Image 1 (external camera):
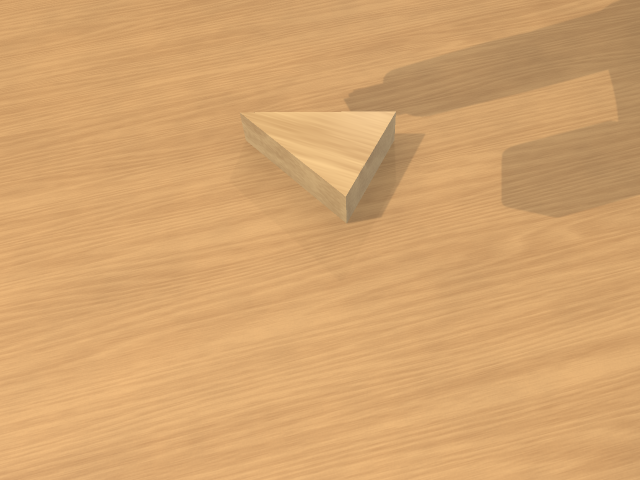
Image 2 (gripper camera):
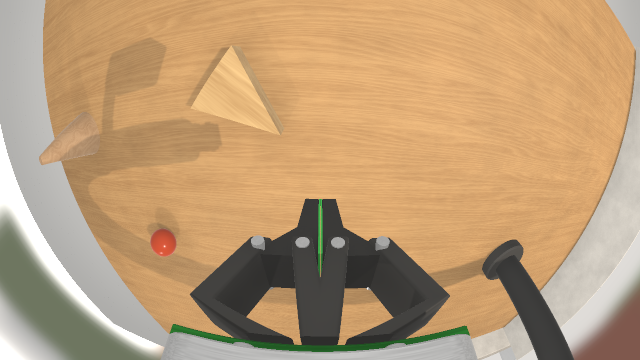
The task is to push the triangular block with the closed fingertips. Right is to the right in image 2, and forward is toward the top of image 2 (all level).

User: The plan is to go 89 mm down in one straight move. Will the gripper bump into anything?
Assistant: No
